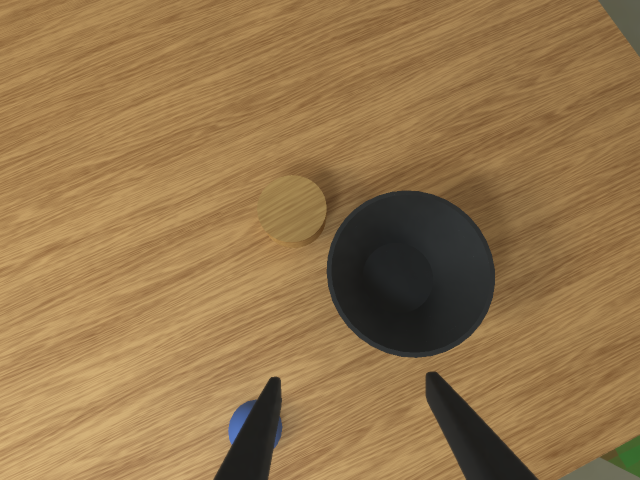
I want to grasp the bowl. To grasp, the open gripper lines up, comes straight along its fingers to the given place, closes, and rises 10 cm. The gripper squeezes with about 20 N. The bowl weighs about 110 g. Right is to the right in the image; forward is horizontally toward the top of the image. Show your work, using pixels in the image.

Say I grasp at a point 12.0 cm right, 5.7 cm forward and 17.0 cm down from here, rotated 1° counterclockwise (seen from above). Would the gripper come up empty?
Open fingertips: (445, 282) and (510, 279)
Their height above the table: 0.8 cm
Way in: a finger hits the bowl at (455, 298).
Answer: Yes.
